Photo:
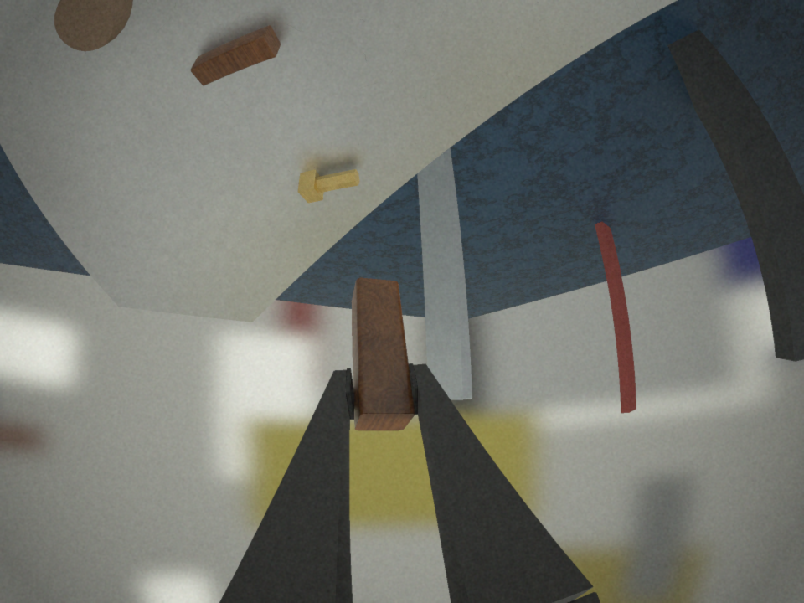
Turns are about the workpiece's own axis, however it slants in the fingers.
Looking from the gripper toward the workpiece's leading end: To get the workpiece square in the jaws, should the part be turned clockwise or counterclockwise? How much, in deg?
13° counterclockwise

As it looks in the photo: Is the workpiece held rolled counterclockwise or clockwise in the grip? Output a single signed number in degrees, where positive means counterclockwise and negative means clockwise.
-13
